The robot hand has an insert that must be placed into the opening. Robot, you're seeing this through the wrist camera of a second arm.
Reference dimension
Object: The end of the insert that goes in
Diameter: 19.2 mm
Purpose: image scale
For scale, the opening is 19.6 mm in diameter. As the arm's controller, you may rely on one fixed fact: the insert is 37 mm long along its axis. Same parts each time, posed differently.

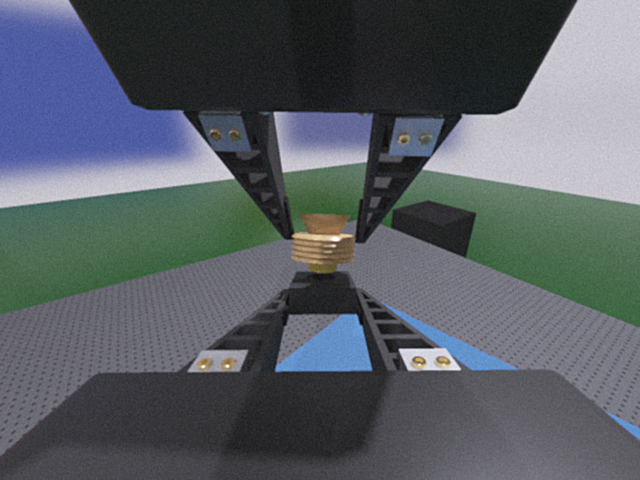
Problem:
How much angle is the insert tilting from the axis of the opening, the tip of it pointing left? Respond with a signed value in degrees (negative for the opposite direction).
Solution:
3
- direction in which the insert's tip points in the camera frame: [-0.04, 0.99, 0.09]

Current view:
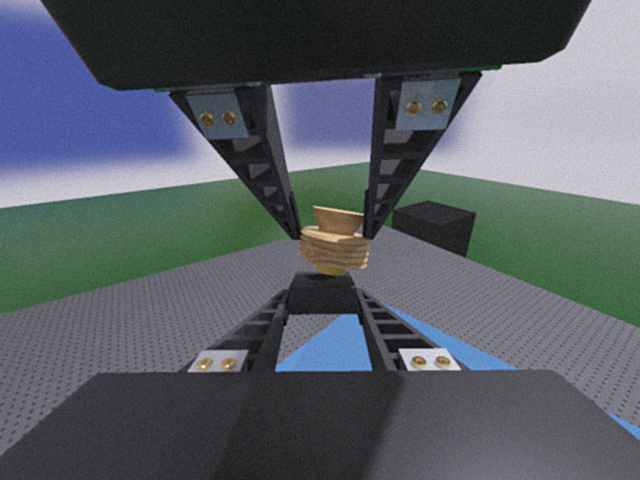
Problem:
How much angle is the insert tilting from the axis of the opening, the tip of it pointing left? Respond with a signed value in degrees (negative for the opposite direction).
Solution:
10
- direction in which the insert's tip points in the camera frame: [-0.16, 0.97, 0.18]

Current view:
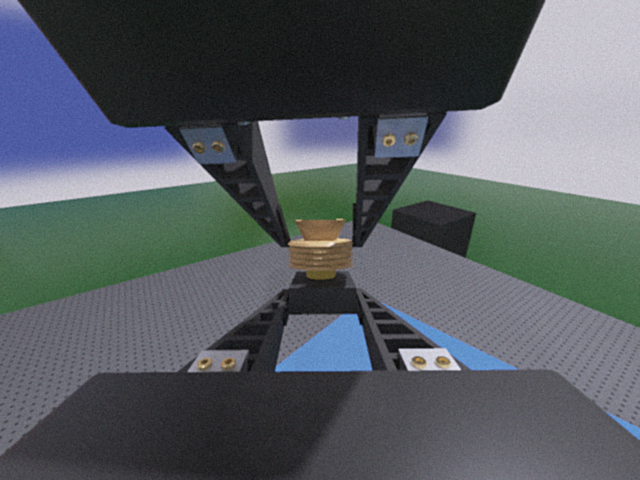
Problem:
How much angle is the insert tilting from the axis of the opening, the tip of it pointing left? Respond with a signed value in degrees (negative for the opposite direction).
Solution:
0
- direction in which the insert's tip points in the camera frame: [0.01, 1.00, 0.08]

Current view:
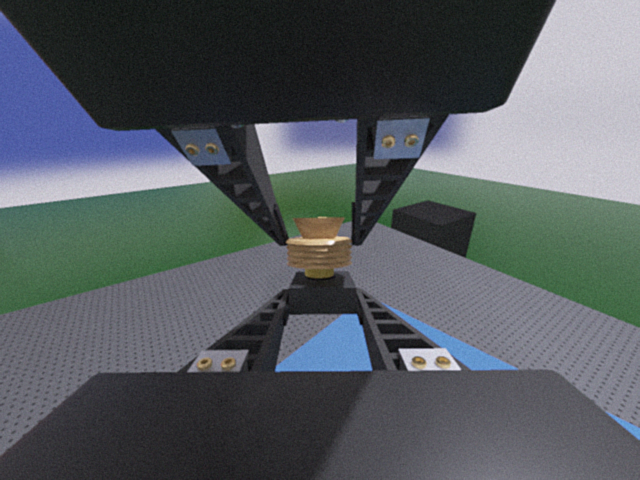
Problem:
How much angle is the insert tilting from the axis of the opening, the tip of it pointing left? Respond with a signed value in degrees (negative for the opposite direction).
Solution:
0
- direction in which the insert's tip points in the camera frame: [0.01, 1.00, 0.09]
